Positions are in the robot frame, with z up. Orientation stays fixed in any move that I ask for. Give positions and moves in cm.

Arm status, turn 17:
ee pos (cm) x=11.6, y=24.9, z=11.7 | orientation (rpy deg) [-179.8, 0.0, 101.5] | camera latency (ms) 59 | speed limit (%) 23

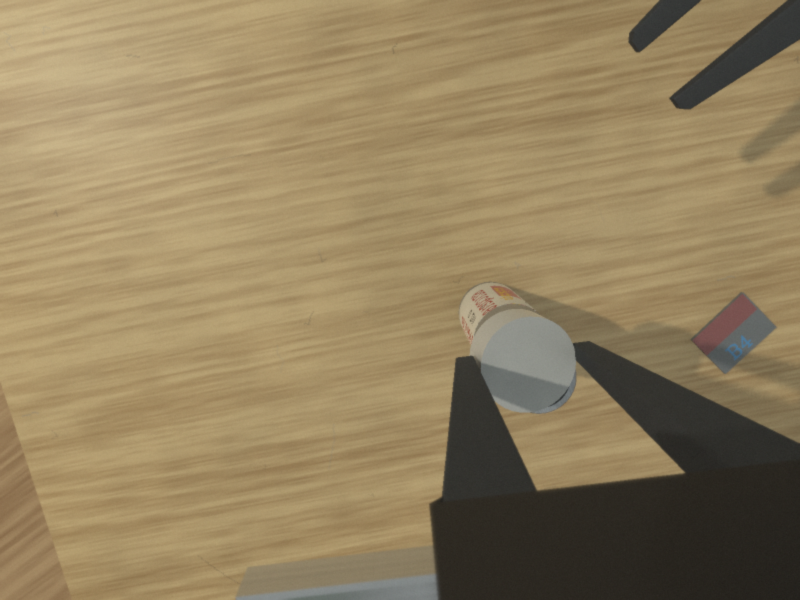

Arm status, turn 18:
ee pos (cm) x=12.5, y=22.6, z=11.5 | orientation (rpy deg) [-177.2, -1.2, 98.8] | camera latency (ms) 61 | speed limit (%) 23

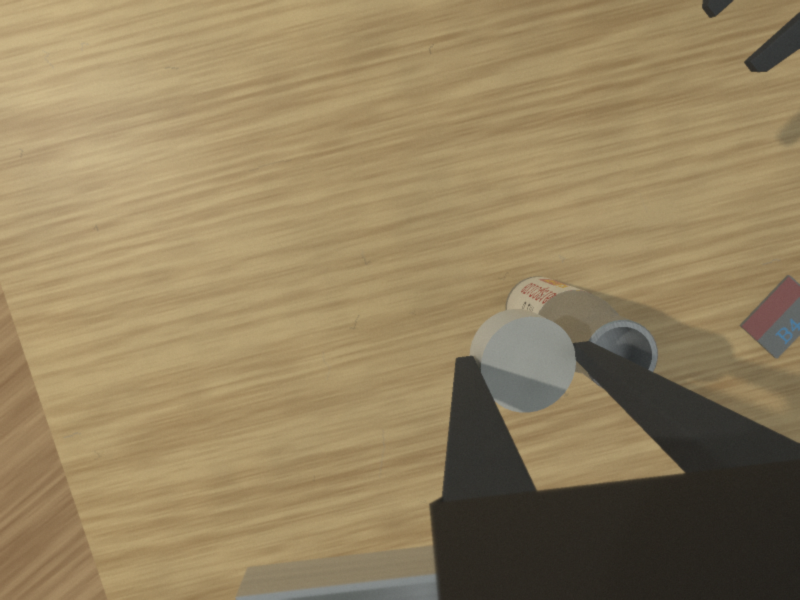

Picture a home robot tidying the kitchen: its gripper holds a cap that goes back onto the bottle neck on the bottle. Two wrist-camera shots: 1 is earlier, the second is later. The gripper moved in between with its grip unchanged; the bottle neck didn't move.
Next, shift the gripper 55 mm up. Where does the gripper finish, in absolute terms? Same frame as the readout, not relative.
x=12.5, y=22.6, z=17.0

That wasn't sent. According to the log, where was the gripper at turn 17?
x=11.6, y=24.9, z=11.7
